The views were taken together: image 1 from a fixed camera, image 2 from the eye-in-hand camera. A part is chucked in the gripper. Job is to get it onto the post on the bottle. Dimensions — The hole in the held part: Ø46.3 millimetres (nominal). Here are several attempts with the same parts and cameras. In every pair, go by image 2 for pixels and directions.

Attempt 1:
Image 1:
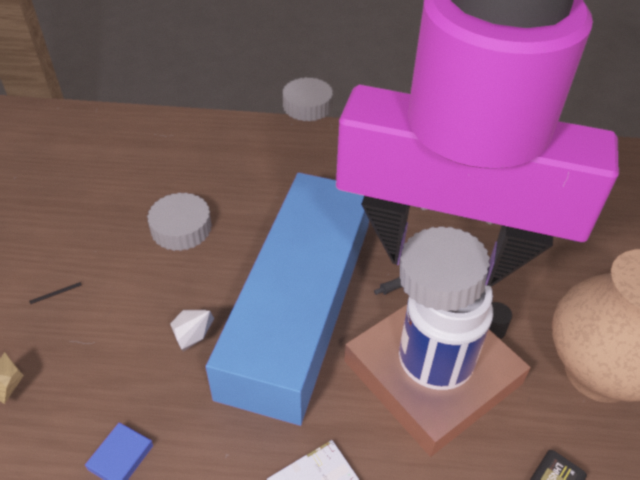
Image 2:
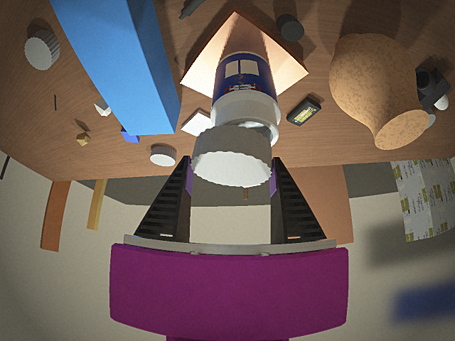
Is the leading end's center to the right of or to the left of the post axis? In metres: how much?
0.0089 m left
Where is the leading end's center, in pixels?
(233,148)
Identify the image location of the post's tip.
(246,138)
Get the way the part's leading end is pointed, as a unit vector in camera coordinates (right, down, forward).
[0.12, -0.91, 0.41]

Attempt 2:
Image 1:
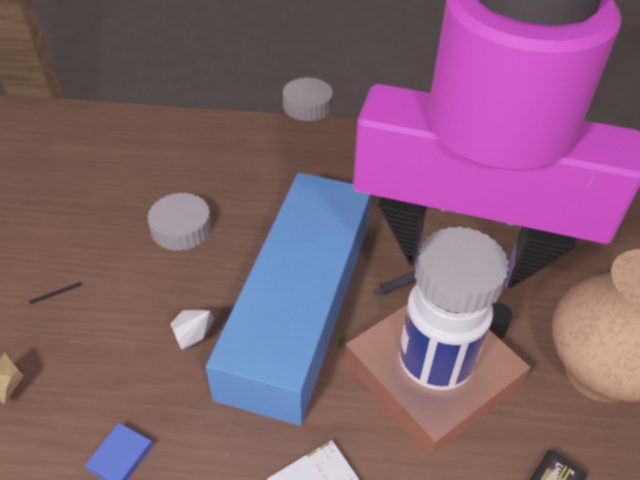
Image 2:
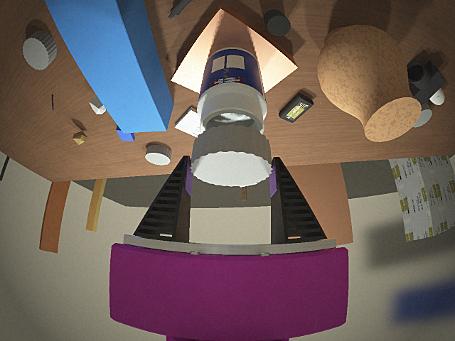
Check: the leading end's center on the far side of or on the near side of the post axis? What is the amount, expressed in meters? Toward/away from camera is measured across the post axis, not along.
0.0025 m to the far side
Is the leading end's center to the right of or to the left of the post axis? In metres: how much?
0.0001 m right
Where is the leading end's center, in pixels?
(231,148)
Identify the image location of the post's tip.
(231,130)
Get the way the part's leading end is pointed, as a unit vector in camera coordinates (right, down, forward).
[0.03, -0.91, 0.42]

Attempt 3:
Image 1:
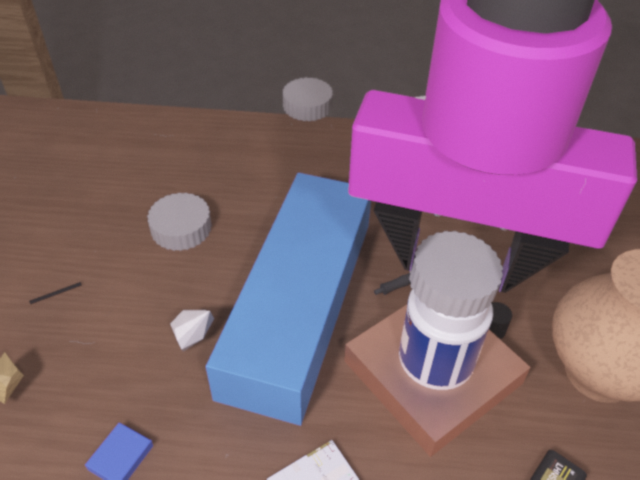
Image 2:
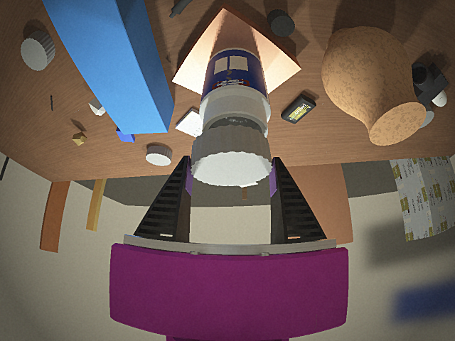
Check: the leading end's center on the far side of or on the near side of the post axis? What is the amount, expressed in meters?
0.0034 m to the far side
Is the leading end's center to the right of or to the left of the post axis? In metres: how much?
0.0029 m left
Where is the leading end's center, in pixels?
(230,148)
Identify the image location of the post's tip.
(235,134)
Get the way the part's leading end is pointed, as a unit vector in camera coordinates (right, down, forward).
[-0.03, -0.91, 0.42]

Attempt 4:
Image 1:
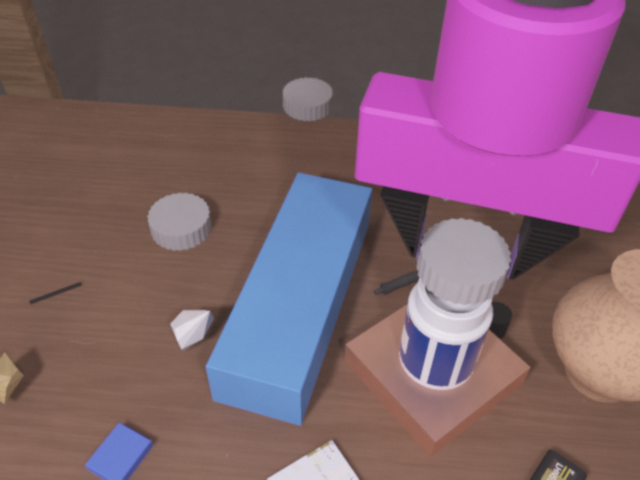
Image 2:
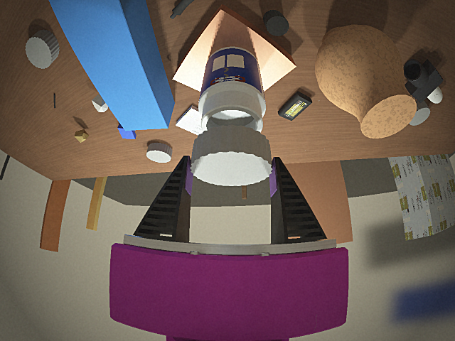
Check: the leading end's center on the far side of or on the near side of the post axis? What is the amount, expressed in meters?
0.0000 m
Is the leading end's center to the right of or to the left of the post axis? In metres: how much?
0.0000 m
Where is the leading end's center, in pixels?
(231,148)
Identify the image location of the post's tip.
(231,127)
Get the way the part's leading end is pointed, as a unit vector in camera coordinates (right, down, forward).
[0.02, -0.91, 0.42]

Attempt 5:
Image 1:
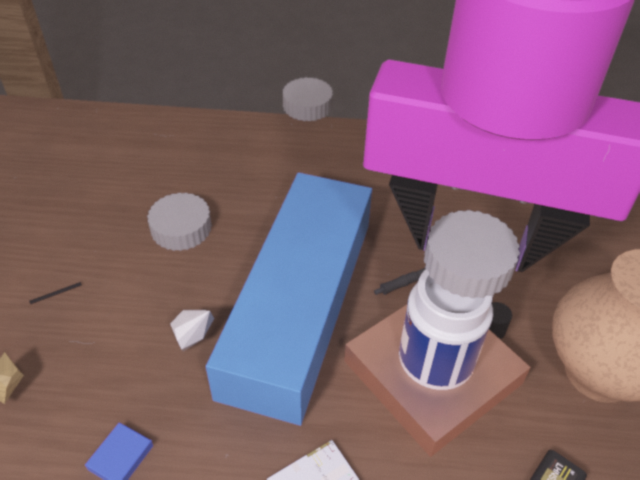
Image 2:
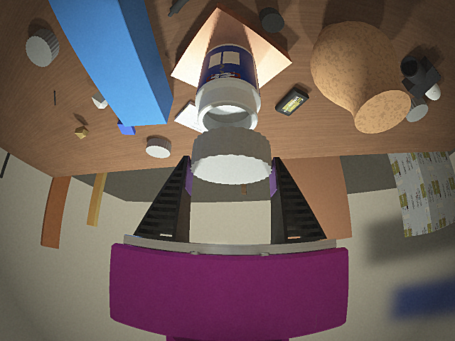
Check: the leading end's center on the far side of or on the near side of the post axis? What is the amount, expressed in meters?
0.0022 m to the near side
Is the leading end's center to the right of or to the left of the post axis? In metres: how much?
0.0033 m right
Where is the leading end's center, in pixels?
(231,148)
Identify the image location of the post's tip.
(227,122)
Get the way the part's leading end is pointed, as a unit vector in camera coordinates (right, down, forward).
[0.03, -0.93, 0.36]

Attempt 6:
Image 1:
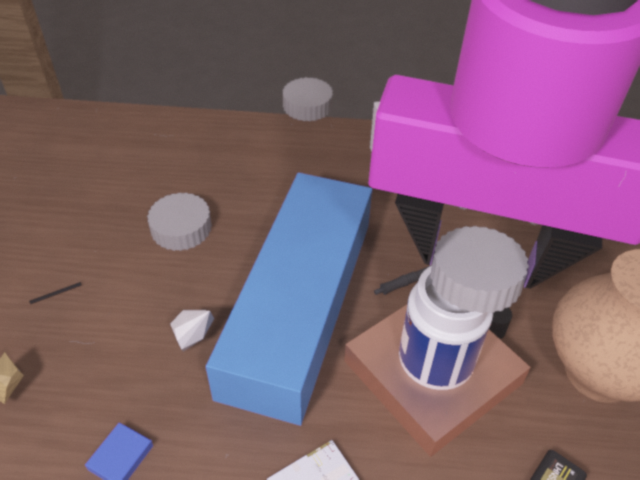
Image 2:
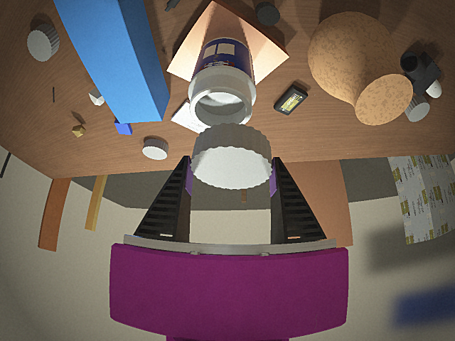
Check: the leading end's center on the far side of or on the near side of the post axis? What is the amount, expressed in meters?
0.0098 m to the far side
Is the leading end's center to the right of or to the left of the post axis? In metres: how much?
0.0095 m right
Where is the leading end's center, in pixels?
(232,149)
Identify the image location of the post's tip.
(220,112)
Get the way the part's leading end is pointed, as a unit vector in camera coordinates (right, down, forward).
[0.07, -0.86, 0.51]
